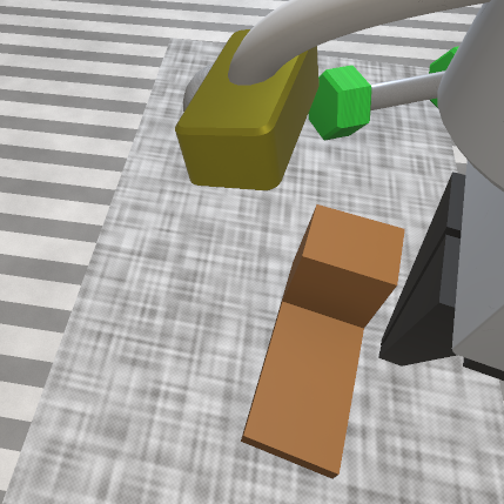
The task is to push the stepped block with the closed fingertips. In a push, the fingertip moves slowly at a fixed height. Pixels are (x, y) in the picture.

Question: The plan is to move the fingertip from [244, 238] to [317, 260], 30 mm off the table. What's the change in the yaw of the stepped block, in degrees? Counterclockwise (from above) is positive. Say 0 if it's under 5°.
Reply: -12

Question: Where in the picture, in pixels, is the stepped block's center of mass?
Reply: [328, 302]

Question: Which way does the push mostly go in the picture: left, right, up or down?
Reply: right
